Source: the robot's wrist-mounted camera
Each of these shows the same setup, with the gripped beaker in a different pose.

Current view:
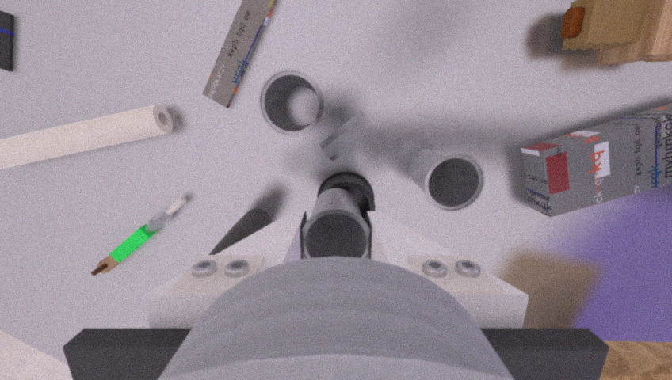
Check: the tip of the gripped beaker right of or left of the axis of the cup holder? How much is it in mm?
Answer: 6 mm left
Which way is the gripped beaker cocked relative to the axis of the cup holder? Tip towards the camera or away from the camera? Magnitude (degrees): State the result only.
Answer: 0°
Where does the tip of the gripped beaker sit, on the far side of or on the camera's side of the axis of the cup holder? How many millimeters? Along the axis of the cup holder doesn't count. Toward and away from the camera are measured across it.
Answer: 3 mm to the camera's side
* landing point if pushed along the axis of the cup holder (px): (335, 205)
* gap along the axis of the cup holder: 7 mm

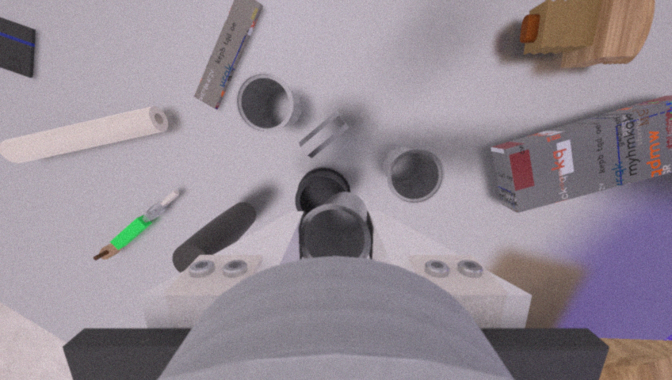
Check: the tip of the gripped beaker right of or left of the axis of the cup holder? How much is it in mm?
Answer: 16 mm right
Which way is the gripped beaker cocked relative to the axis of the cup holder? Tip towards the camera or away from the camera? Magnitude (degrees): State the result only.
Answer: 2° away
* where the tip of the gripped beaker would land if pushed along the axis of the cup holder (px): (345, 203)
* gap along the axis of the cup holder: 20 mm

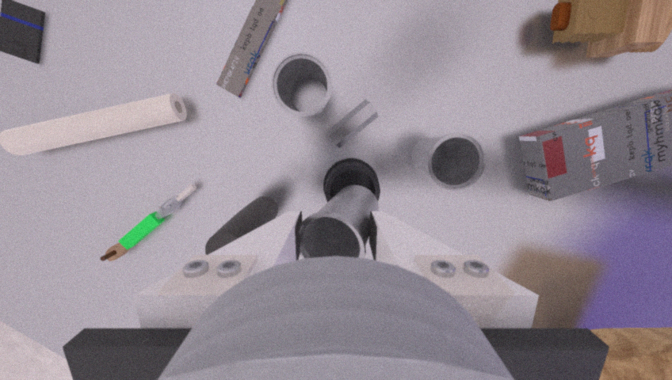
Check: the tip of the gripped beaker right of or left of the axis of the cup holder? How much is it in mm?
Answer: 1 mm right
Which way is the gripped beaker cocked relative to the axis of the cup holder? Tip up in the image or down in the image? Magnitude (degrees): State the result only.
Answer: 9° up
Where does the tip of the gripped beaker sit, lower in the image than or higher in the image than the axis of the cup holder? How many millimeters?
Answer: 5 mm lower
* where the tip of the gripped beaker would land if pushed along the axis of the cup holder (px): (354, 199)
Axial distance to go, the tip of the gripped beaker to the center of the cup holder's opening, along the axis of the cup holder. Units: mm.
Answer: Hard to tell when looking along the axis: about 3 to 21 mm. A look from the side would help.

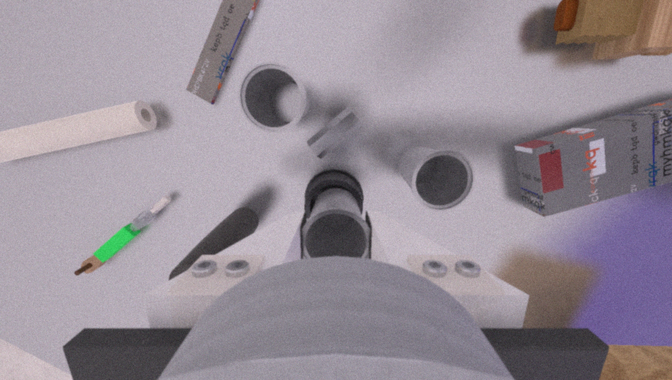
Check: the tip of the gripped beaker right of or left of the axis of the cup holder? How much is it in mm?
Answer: 1 mm right
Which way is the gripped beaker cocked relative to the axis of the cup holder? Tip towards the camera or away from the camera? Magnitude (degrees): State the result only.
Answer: 0°
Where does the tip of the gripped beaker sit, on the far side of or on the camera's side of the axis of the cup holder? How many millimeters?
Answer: 0 mm
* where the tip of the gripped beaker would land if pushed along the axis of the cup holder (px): (336, 207)
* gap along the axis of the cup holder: 3 mm

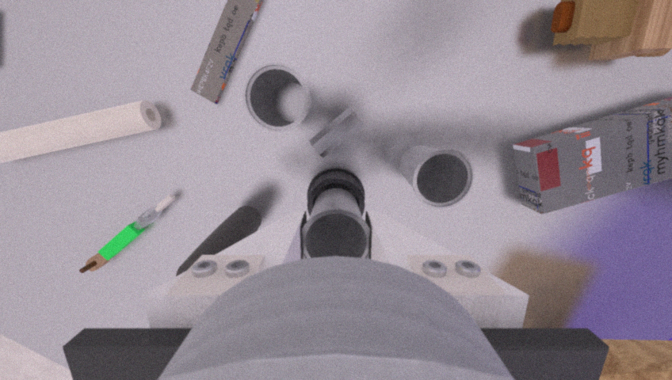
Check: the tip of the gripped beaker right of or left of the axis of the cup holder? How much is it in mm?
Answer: 0 mm
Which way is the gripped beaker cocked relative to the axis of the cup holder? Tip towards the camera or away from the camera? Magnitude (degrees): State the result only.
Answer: 0°
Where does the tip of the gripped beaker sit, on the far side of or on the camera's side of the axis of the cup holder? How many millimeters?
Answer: 0 mm
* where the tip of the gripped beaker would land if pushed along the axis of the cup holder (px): (335, 205)
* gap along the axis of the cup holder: 6 mm

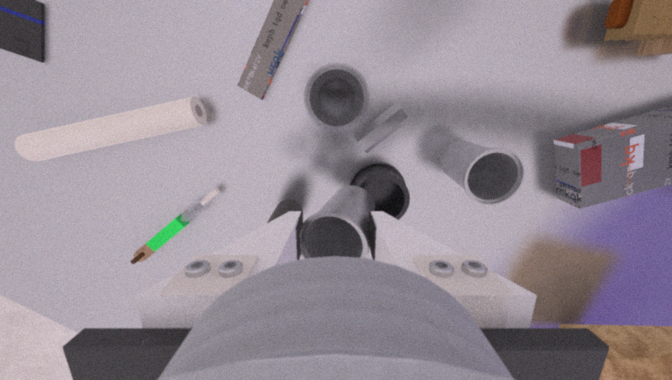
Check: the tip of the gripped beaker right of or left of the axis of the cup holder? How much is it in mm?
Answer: 17 mm left
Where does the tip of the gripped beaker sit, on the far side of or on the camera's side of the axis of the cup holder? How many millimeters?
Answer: 7 mm to the camera's side
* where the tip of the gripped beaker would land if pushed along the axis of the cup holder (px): (351, 198)
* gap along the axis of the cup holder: 12 mm

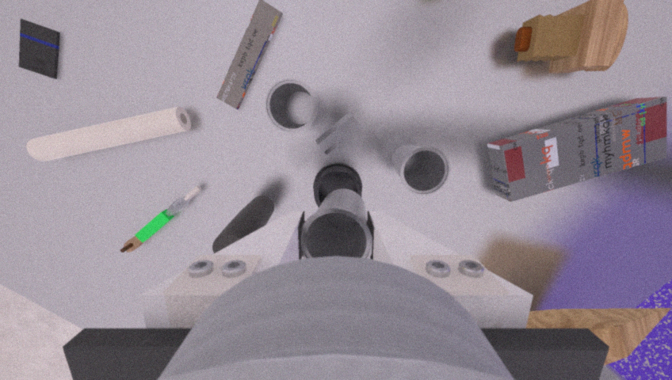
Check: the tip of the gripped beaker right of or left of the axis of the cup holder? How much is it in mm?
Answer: 3 mm right
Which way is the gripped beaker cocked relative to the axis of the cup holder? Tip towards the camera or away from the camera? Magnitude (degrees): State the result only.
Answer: 1° away
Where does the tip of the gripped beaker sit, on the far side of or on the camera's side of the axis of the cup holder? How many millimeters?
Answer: 2 mm to the camera's side
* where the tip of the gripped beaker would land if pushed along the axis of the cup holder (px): (342, 191)
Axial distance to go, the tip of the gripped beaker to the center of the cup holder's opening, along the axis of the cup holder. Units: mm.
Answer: Hard to tell from this far: about 24 to 44 mm. A closer look would settle it.
